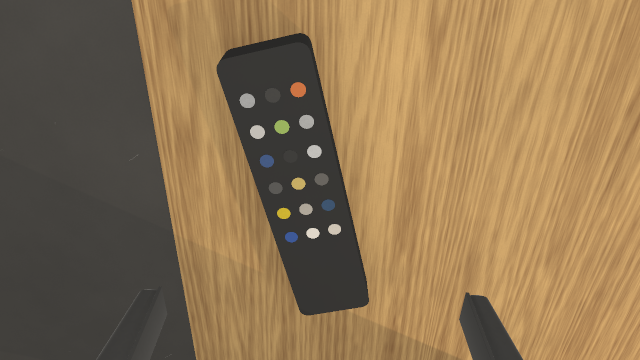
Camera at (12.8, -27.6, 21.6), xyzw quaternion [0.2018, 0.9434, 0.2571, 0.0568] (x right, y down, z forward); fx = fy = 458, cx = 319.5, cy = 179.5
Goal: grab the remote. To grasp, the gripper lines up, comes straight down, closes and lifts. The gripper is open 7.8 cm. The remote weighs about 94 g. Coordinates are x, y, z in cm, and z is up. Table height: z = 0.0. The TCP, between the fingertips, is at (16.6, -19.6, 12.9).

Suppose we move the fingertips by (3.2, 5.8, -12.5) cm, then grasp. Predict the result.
It's held firmly, and lifts cleanly.

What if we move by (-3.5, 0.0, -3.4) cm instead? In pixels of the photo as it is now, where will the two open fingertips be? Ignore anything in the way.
(290, 187) and (542, 192)

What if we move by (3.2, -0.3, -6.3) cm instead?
(141, 201) and (339, 205)
